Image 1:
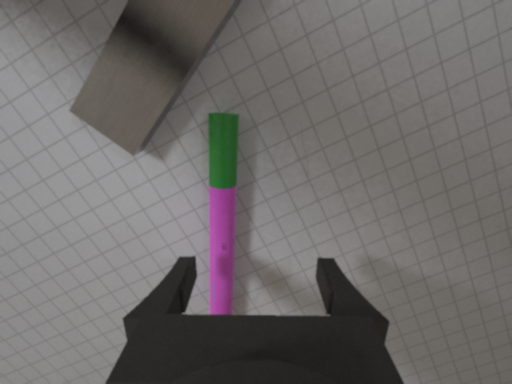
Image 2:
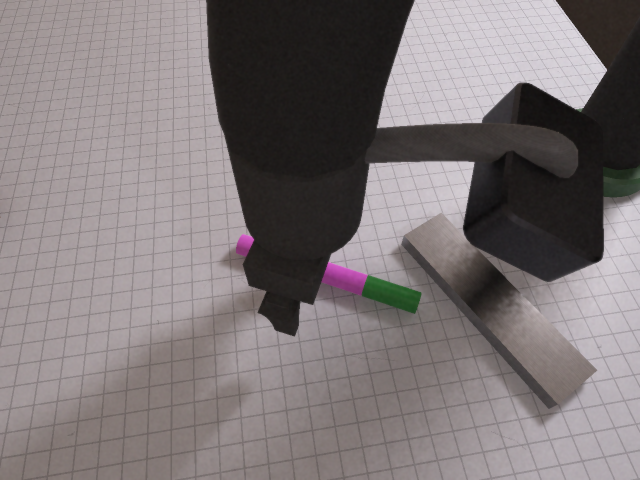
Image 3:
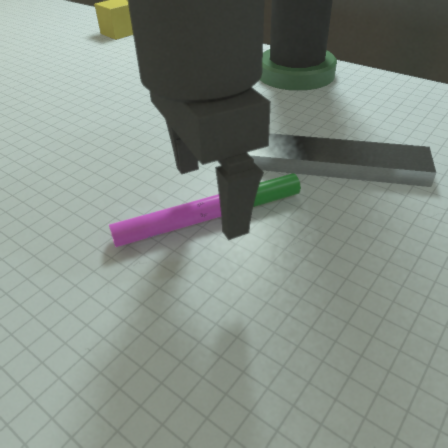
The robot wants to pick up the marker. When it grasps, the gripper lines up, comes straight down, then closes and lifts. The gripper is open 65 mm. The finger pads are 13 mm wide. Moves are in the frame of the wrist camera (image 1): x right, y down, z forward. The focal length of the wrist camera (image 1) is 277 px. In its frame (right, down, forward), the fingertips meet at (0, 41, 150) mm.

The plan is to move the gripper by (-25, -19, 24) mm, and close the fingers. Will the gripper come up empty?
No
